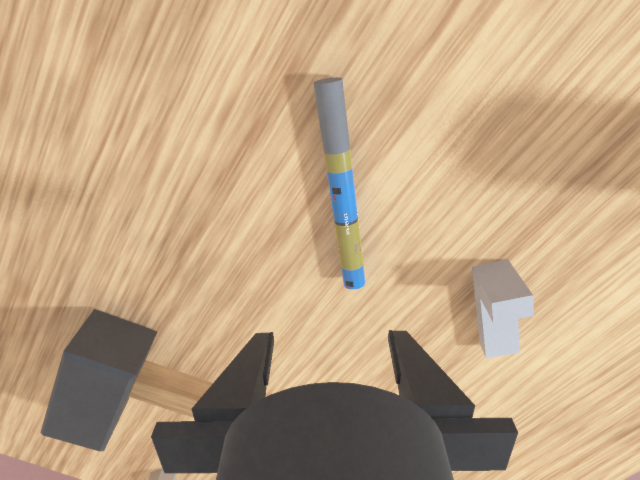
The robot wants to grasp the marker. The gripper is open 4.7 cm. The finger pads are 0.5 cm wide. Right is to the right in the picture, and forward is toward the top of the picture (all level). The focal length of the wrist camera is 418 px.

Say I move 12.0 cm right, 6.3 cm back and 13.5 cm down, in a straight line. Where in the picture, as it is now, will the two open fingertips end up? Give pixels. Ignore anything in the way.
[453, 274] and [514, 273]

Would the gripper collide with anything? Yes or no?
Yes
